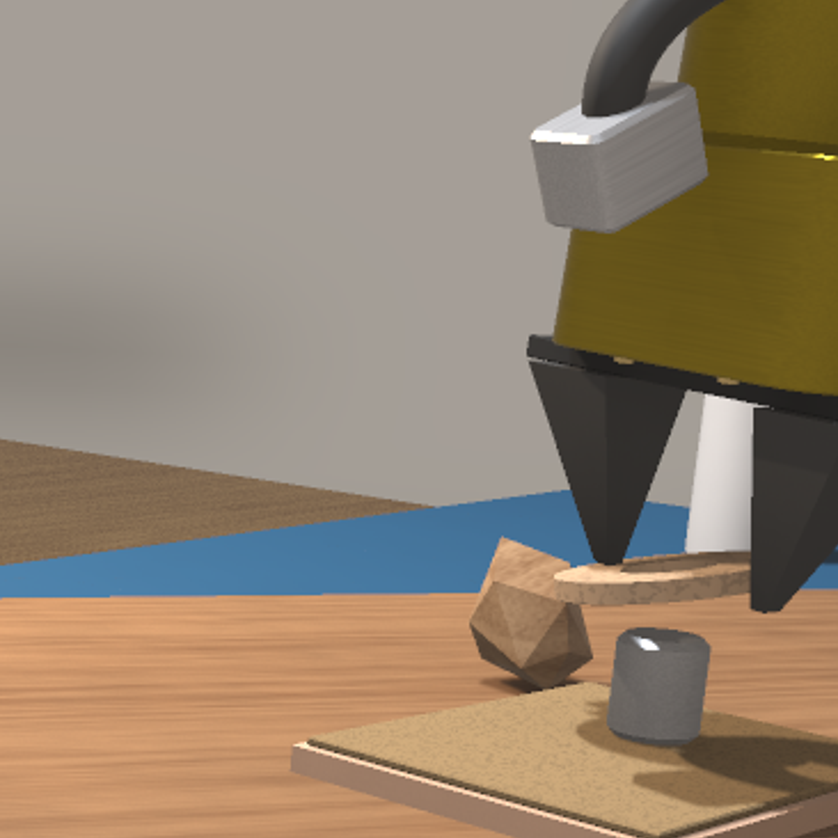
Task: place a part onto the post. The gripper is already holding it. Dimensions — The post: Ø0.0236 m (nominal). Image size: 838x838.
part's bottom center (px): [670, 588]
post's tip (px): [664, 635]
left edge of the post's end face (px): [625, 631]
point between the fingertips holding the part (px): [682, 587]
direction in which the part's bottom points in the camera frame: [0.11, 0.98, 0.18]
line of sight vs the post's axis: 80°
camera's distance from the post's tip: 59.6 cm
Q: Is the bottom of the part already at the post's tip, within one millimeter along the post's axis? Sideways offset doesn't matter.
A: no
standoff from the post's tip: 13 mm
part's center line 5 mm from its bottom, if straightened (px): [673, 568]
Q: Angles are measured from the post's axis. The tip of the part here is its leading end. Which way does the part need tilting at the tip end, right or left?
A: Left
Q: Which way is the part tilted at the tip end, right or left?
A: Right
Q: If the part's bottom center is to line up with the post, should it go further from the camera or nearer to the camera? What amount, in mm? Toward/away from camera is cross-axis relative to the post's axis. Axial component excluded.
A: Unclear from this view: somewhere between 7 mm nearer and 7 mm further. I'd look again from closer, or from another side.
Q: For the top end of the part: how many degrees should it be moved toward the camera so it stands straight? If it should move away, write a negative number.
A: +2°
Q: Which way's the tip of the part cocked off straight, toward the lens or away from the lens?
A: Toward
